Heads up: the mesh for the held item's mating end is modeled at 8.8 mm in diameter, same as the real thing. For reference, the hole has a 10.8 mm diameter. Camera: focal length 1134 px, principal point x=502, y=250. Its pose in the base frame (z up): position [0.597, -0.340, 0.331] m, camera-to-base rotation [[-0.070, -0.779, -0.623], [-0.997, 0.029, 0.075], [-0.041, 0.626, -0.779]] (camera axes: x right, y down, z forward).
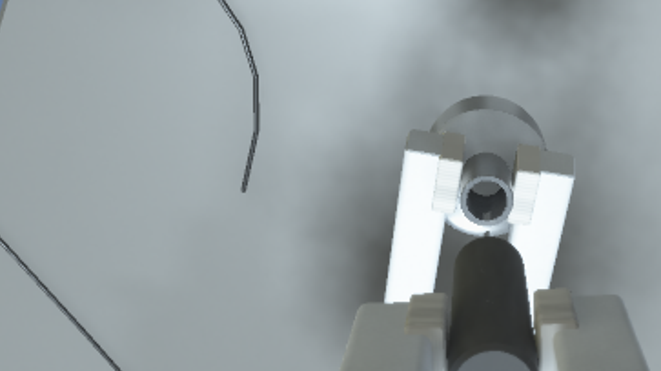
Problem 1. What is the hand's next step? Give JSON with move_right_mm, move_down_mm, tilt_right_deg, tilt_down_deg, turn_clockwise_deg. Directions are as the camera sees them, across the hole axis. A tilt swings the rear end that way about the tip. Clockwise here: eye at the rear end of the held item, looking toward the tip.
{"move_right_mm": 0.0, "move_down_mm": -1.9, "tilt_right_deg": 0, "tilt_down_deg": 0, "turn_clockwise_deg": 0}

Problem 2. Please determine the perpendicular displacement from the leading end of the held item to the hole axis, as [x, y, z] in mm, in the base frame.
[1.7, -0.1, -0.7]

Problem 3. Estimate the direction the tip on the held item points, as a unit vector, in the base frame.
[-0.38, 0.09, -0.92]

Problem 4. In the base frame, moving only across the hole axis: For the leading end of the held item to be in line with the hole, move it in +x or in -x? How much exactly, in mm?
+x, 2 mm

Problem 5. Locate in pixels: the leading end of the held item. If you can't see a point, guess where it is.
x=487, y=234

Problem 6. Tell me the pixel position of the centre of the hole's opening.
x=486, y=200

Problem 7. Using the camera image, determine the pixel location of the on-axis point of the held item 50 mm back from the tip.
x=490, y=301

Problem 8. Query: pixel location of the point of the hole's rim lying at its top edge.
x=486, y=180

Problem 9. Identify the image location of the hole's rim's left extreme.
x=466, y=200

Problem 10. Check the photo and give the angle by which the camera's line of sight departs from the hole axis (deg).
14°

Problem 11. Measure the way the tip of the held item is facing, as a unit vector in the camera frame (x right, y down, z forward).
[-0.02, -0.28, 0.96]

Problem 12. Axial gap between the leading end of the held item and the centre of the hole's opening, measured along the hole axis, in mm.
Unclear from nearly end-on: probably 10 to 41 mm. A side view would help.

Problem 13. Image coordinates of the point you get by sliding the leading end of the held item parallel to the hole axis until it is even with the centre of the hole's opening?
x=486, y=207

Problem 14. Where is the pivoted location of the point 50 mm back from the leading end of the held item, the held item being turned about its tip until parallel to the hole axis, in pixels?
x=490, y=302

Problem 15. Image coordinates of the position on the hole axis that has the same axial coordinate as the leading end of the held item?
x=487, y=226
